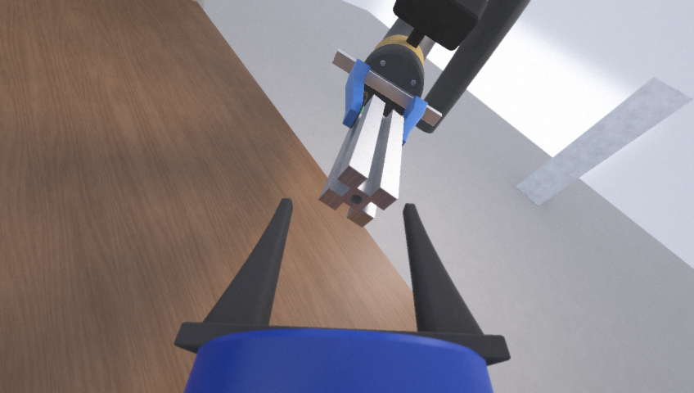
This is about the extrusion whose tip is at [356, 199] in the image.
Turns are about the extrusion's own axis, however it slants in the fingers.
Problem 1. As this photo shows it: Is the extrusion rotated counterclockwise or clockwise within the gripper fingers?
clockwise
